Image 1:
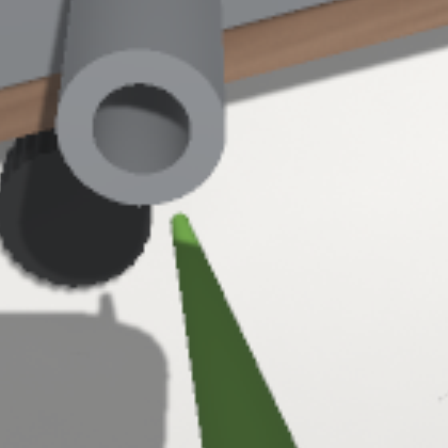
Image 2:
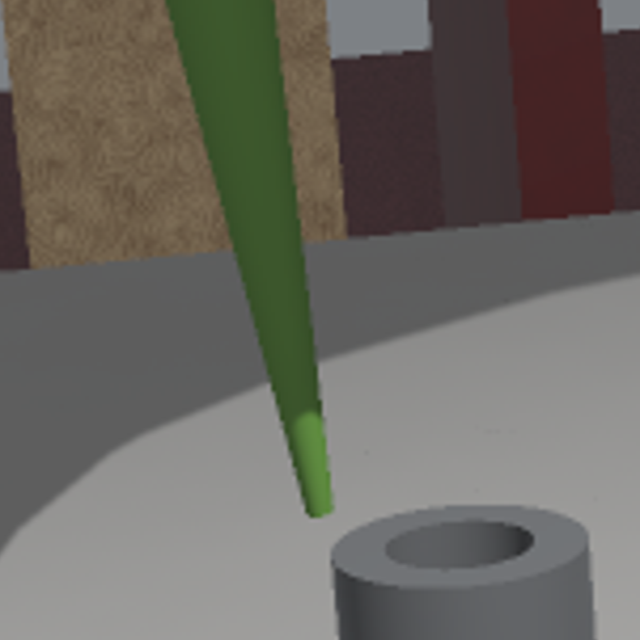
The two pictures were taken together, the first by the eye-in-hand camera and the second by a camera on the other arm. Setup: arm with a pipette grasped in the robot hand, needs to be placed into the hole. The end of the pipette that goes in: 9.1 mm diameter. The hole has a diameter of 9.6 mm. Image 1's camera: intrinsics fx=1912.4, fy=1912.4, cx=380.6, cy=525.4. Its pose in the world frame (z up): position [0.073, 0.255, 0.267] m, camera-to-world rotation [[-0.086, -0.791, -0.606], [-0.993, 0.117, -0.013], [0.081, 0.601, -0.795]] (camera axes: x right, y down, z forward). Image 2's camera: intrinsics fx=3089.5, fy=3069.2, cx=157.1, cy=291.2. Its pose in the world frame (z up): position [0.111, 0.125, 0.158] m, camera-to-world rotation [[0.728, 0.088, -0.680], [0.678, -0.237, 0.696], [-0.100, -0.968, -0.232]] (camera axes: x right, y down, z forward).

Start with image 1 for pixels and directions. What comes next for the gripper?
Tilt the pipette's back end 7.9° left, pivoting on its tip. Shift the pipette 4 mm left and 9 mm toward the camera. Then slide it straight in.
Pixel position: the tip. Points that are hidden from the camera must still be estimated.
(179, 221)
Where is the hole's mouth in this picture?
(141, 129)
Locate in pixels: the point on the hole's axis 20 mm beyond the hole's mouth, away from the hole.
(137, 227)
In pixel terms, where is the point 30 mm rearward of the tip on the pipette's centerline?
(226, 376)
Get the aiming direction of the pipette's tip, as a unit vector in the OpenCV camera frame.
[-0.22, -0.58, 0.79]
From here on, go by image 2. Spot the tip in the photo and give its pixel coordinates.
(320, 511)
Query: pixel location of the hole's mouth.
(459, 544)
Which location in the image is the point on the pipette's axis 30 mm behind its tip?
(235, 79)
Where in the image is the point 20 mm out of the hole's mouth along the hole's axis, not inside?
(434, 242)
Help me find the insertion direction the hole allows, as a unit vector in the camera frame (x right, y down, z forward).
[0.10, 0.97, 0.23]
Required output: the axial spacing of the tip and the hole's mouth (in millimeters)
2 mm
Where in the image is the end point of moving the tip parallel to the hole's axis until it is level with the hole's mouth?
(322, 533)
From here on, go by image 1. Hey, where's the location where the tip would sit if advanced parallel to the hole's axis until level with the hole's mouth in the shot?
(179, 214)
